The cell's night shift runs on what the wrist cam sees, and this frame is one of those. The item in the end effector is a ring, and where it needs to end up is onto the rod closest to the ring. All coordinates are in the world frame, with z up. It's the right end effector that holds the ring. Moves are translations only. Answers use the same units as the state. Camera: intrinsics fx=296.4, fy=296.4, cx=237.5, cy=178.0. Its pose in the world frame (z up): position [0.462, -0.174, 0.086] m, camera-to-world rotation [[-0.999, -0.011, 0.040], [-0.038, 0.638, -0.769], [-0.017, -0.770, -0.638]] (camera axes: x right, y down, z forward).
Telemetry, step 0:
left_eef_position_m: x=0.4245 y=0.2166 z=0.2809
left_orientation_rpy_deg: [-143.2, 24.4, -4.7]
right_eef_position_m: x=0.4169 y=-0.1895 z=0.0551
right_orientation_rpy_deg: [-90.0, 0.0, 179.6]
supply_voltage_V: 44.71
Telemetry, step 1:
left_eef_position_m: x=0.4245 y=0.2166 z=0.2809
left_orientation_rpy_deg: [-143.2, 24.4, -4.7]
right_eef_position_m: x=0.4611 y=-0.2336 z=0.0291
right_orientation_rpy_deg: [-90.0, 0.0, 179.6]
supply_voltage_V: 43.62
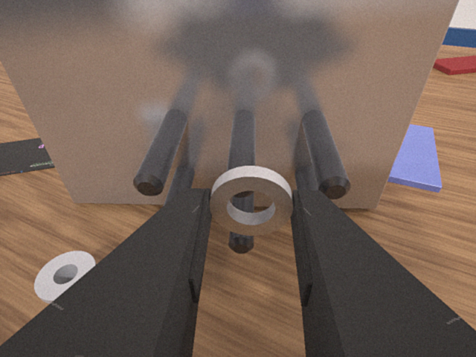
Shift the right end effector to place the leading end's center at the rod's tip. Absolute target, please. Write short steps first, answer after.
Now at x=0.4611 y=-0.2336 z=0.0291
Move by x=0.0032 y=-0.0004 z=0.0018
x: 0.4611 + 0.0032 = 0.4643
y: -0.2336 - 0.0004 = -0.2340
z: 0.0291 + 0.0018 = 0.0309
Answer: x=0.4643 y=-0.2340 z=0.0309
